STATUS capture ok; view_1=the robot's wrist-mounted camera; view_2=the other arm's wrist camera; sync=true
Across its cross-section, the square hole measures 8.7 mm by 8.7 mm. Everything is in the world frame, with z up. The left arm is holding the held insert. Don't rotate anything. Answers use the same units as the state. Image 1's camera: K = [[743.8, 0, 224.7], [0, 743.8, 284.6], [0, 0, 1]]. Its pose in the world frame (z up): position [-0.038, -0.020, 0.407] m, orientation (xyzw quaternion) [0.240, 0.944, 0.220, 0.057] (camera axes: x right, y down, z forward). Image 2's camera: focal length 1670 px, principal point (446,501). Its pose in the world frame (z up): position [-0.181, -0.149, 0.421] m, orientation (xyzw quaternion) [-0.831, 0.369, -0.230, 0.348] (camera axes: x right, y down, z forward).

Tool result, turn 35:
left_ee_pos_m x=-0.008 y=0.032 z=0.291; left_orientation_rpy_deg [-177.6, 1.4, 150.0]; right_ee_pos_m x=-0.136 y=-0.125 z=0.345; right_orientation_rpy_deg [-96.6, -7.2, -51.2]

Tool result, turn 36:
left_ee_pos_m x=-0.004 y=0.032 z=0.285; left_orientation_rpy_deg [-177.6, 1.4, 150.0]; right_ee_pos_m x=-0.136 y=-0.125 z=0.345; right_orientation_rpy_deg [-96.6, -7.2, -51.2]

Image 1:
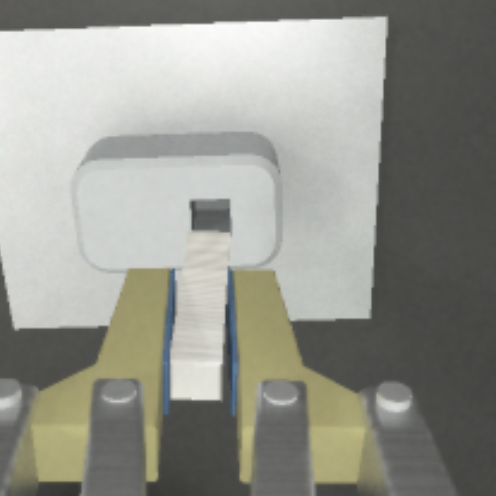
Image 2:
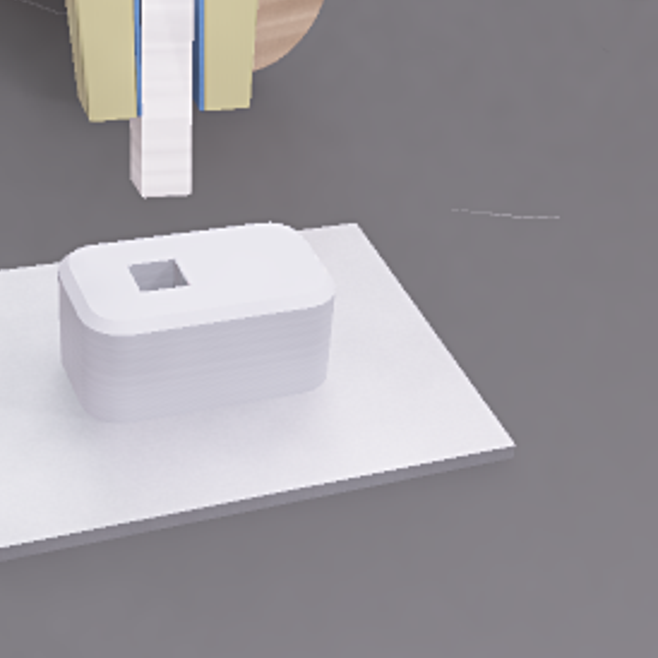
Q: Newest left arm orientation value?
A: [-177.6, 1.4, 150.0]
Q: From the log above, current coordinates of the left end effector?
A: x=-0.004 y=0.032 z=0.285
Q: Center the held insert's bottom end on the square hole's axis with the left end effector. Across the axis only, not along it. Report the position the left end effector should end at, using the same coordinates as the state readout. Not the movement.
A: x=-0.004 y=0.033 z=0.285
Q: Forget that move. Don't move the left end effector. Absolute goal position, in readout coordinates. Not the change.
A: x=-0.004 y=0.032 z=0.285
